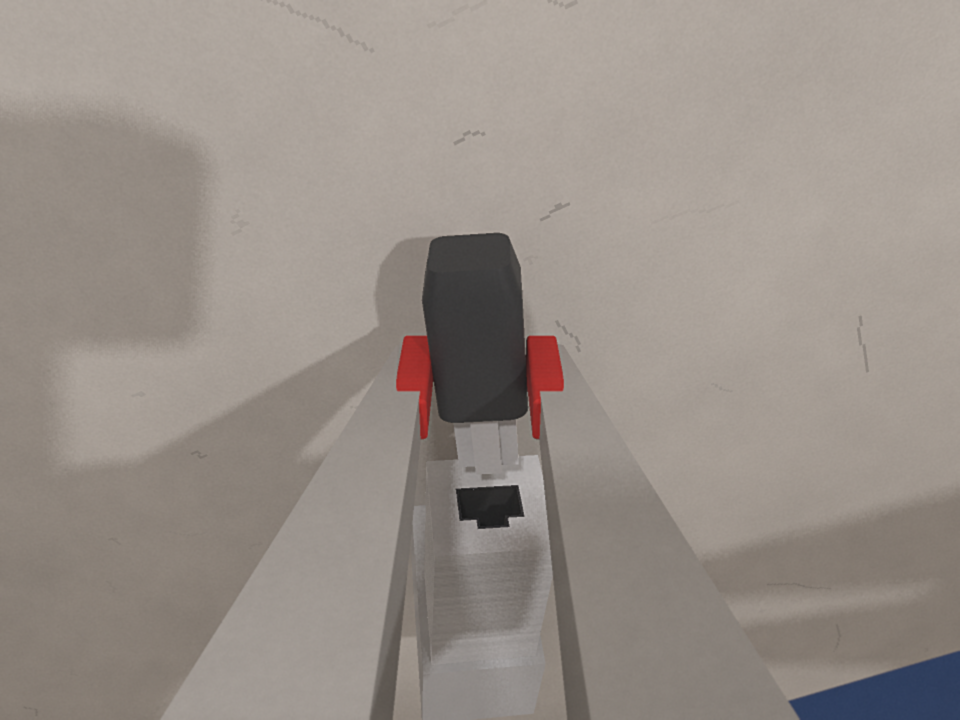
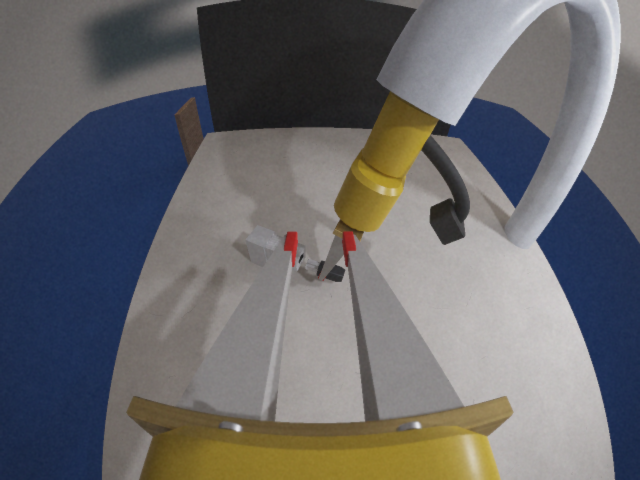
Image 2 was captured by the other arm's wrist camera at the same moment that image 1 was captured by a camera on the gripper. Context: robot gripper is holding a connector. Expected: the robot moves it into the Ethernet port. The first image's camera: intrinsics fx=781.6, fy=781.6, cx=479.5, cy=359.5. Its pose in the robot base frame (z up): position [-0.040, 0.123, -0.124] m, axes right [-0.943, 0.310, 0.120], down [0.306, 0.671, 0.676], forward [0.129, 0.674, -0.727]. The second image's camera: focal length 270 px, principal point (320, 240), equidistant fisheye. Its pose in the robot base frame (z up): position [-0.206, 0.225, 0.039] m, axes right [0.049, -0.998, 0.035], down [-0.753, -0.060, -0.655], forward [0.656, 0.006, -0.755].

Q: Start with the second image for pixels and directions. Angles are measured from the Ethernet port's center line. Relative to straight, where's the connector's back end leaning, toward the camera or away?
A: It's leaning away from the camera.

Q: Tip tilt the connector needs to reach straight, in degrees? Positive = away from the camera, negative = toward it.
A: +8°

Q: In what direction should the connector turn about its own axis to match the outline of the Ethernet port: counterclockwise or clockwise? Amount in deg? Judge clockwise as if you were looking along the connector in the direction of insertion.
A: 7° counterclockwise

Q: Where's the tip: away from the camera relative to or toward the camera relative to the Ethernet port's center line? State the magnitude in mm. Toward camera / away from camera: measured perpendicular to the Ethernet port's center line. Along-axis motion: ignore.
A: 5 mm away

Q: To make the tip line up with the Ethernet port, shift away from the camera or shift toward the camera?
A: Toward

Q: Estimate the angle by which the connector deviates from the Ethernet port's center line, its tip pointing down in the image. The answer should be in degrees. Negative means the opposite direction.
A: 3

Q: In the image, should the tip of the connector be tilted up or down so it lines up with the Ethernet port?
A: up

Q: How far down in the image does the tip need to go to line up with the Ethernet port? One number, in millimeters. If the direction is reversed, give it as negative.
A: -3
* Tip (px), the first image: (488, 454)
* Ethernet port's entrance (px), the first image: (489, 502)
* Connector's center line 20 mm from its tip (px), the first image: (481, 376)
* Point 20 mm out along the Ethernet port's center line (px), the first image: (496, 435)
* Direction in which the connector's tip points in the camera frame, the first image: [0.08, 0.79, 0.61]
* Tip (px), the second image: (306, 263)
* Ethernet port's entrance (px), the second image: (301, 258)
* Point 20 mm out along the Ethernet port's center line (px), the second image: (316, 264)
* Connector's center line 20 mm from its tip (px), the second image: (322, 269)
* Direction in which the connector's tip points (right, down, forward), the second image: [-0.95, -0.31, 0.10]
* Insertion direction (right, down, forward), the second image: [-0.91, -0.33, 0.25]
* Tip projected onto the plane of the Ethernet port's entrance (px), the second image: (301, 261)
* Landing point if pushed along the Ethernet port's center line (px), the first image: (486, 479)

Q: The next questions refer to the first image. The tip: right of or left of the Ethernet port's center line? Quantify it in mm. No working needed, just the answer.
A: 1 mm left
